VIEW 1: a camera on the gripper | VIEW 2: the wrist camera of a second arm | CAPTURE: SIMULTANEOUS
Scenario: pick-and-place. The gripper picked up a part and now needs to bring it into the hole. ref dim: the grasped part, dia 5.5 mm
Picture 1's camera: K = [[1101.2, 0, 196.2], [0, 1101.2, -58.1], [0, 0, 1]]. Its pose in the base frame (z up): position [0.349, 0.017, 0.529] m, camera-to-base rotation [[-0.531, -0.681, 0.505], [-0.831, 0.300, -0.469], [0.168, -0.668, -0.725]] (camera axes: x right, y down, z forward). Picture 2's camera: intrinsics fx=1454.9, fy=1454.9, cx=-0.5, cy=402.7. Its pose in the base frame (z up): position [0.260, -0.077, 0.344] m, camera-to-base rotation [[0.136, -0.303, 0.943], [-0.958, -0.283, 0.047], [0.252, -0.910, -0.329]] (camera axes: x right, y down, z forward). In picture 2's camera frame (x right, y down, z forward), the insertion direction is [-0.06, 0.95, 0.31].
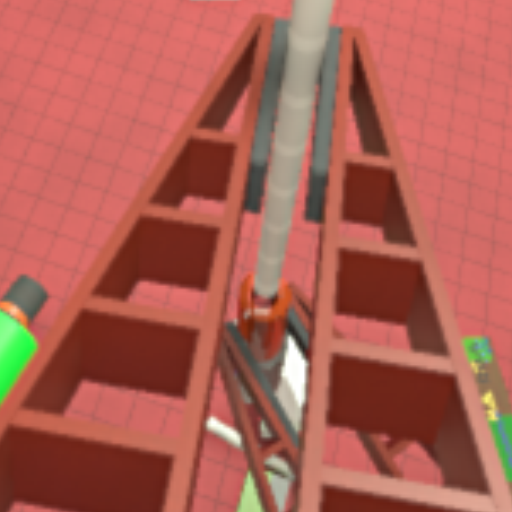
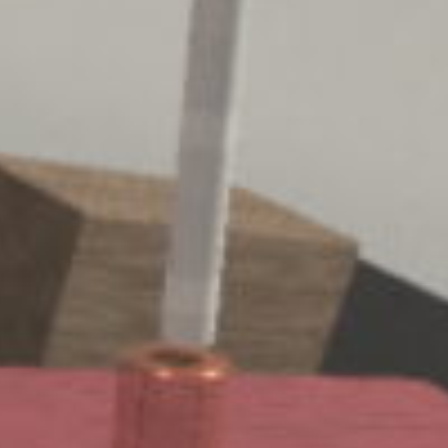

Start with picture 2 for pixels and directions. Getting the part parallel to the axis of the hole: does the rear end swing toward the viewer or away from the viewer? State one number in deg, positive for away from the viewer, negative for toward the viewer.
1

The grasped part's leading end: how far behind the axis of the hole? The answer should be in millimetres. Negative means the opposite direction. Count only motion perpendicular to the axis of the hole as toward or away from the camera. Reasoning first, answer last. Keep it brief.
Picture 2: tip at (186, 339), hole at (175, 358)
Picture 1: tip at (266, 285), hole at (265, 294)
Let g be the gap along the axis, d the offset away from picture 2's camera, and s the offset to the right in picture 2
s ≈ 1.0 mm
In picture 2 it looks 2.1 mm out along the axis: 0.96 g + 0.27 d = 2.1
In picture 1 it looks 0.0 mm across the axis (right is positive): -0.67 d + 0.75 s = 0.0
Solving: g = 1.9 mm, d = 1.1 mm
Final answer: 1.1

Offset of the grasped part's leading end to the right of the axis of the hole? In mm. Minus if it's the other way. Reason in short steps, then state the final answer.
Tip at (186, 339), hole at (175, 358)
Gap along the axis ≈ 1.8 mm
Pushed straight in, it lands at (185, 355)
Its miss has a component of 9.7 px to the right
Scale that way ≈ 9.41 px/mm
Offset = 9.7 / 9.41 = 1.0 mm
Final answer: 1.0
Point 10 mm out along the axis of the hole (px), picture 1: (267, 279)
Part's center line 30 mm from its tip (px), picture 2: (215, 52)
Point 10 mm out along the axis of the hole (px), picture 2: (184, 266)
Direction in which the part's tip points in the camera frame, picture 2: [-0.05, 0.94, 0.32]
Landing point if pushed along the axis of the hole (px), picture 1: (265, 287)
